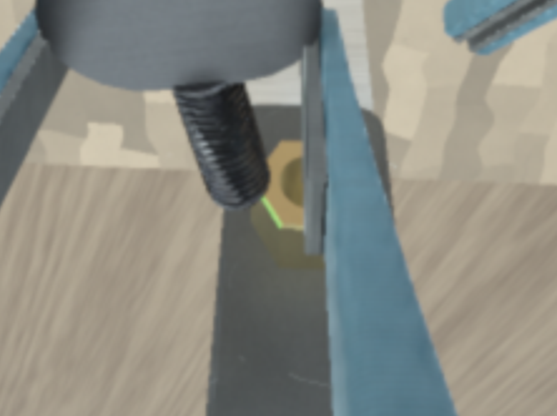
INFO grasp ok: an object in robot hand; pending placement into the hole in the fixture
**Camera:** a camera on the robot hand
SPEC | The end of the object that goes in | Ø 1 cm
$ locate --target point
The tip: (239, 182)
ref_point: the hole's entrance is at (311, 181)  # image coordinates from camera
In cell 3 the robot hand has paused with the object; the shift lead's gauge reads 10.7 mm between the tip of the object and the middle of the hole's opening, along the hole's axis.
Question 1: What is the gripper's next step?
Swing the object's rear end 11° right, pivoting on its tip. Move the object 11 mm right and 9 mm farther from the camera. Then slide it straight in.

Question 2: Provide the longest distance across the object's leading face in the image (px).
65 px

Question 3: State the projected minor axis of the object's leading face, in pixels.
53 px

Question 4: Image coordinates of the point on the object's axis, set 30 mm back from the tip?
(194, 42)

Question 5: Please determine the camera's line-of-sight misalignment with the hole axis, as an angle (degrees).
37°

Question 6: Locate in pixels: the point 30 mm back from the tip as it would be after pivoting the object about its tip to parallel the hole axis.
(237, 36)

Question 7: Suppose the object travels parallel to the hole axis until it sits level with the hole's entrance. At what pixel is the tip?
(240, 225)

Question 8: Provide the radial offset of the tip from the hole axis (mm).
14 mm
